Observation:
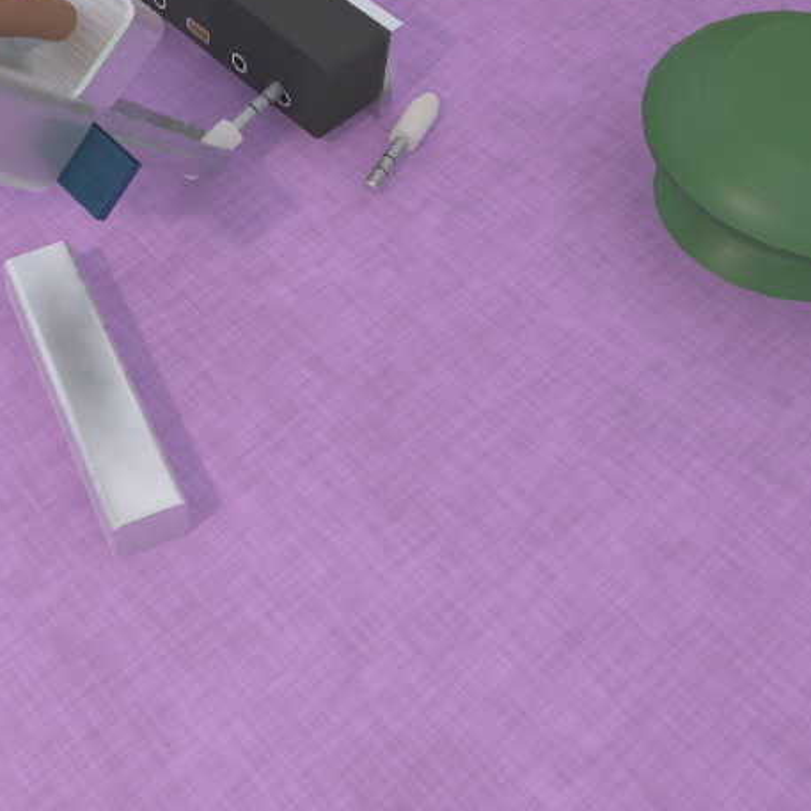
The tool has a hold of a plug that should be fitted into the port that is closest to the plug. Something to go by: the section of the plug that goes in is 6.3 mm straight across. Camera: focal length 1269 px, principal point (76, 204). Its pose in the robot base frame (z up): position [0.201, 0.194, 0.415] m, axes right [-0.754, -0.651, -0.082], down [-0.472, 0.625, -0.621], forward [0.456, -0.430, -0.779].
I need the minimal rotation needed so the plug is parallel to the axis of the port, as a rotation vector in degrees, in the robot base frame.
[7, -2, -5]

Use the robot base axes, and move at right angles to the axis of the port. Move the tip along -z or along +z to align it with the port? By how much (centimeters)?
0.6 cm -z

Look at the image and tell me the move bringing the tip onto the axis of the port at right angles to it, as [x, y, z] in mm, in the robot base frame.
[-1.3, 0.3, -6.2]

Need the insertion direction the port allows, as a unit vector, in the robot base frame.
[-0.21, -0.98, 0.00]

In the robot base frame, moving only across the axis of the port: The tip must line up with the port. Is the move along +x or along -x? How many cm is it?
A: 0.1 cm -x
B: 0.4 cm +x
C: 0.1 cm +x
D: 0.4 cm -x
A

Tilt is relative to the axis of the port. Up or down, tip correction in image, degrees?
Down 9°

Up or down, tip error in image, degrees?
Up 9°

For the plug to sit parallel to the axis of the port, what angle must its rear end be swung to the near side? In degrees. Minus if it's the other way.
3

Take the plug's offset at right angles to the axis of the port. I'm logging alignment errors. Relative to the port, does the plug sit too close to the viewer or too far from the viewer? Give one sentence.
It sits too close to the viewer.

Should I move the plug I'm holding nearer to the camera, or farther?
I should move it farther.

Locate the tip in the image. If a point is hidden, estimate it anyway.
(280, 85)

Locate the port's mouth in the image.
(282, 97)

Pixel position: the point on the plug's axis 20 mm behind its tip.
(247, 115)

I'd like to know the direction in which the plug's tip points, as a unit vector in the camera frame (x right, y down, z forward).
[0.71, -0.65, 0.27]

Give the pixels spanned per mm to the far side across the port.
1.2

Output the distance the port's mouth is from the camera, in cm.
54.6 cm

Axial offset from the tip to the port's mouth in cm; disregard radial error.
0.1 cm

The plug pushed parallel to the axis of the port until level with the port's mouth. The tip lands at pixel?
(280, 85)

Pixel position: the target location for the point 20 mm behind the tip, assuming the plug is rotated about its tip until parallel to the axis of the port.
(244, 109)
